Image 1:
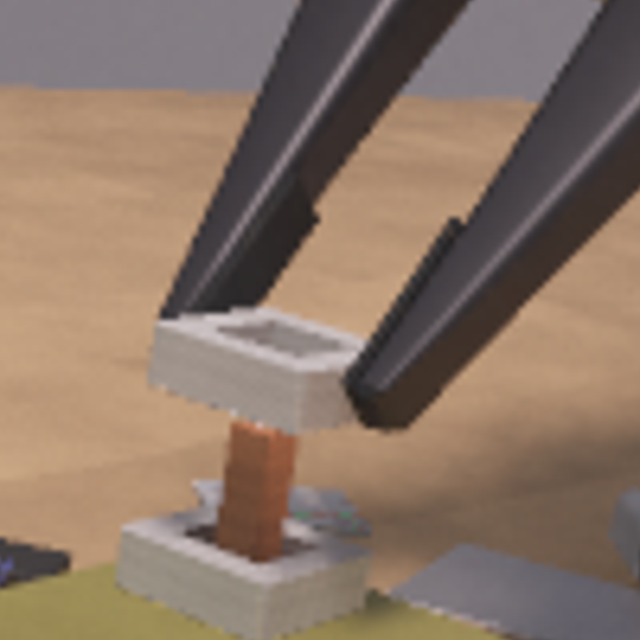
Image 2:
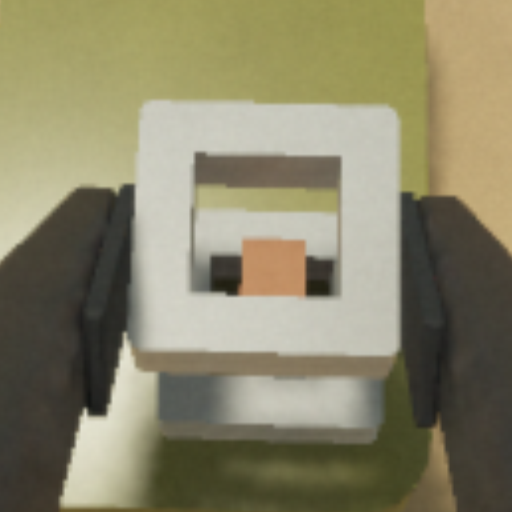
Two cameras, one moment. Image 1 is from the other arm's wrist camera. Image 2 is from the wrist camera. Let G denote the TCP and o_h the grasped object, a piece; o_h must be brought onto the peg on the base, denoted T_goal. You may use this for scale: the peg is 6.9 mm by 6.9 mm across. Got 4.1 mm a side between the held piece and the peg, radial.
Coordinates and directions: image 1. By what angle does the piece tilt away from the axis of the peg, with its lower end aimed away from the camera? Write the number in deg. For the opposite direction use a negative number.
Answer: 0

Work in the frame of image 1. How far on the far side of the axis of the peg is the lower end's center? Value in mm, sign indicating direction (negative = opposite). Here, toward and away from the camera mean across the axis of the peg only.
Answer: -1

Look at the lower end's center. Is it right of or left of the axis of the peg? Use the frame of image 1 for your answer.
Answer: Right

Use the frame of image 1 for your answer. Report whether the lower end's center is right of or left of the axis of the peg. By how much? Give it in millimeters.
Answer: 1 mm right

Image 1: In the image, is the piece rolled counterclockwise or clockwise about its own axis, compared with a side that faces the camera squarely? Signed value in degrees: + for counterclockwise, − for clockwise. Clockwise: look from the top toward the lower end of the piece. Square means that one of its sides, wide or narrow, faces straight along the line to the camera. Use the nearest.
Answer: -35
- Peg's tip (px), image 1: [265, 427]
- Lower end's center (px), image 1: [275, 399]
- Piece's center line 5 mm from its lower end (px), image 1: [281, 364]
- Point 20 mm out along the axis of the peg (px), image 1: [287, 288]
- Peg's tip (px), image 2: [273, 268]
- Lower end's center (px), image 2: [265, 254]
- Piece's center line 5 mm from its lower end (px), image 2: [265, 237]
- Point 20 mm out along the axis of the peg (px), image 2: [276, 198]
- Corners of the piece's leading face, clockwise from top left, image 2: [146, 136], [390, 142], [391, 380], [133, 372]
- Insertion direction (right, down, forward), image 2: [0.01, 0.34, 0.94]
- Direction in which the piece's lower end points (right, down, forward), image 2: [0.01, 0.34, 0.94]
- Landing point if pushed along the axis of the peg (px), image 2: [264, 268]
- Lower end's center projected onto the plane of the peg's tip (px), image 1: [270, 429]
